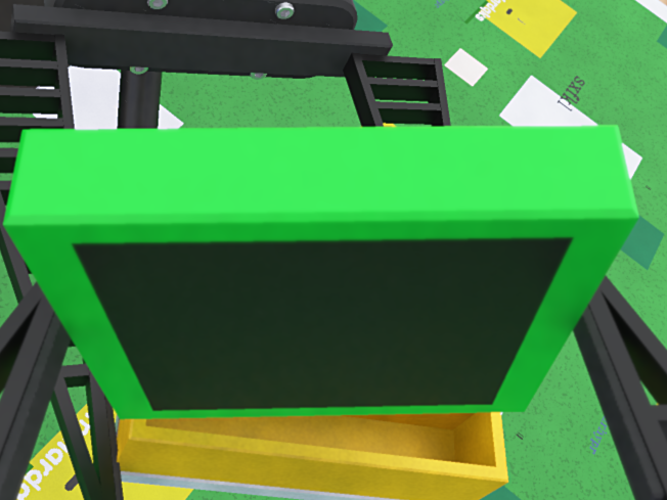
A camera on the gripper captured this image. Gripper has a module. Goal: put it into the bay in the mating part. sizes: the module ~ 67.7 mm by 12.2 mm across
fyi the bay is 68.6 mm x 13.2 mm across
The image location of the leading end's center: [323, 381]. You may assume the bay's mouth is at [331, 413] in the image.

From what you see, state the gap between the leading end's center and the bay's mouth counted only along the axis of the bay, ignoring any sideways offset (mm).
17
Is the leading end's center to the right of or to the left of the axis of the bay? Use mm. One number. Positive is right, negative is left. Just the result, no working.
-8
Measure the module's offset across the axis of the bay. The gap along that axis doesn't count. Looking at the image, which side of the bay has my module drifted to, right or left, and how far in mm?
Left, 8 mm
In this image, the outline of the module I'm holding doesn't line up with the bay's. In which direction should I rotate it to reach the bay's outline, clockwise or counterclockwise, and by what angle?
Clockwise, 2°.
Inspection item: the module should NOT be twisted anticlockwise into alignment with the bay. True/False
True
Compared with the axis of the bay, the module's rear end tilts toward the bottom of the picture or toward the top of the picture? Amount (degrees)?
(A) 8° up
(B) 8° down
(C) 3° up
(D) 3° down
D
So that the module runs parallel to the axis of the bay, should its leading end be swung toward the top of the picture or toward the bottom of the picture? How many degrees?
3° down
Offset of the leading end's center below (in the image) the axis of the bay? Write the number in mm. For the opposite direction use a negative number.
2
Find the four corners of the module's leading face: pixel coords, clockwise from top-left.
[132, 355], [510, 348], [518, 409], [125, 416]
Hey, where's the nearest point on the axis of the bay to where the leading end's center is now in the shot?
[364, 379]
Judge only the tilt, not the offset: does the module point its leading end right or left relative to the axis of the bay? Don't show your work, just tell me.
Right
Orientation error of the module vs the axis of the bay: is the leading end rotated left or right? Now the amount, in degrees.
19° right
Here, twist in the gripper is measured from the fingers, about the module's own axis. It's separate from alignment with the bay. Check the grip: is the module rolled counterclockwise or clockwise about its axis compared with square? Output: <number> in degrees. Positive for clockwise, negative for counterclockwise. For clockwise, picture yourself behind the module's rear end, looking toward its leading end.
0
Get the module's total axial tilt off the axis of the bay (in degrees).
19
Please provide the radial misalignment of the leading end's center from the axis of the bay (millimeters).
8
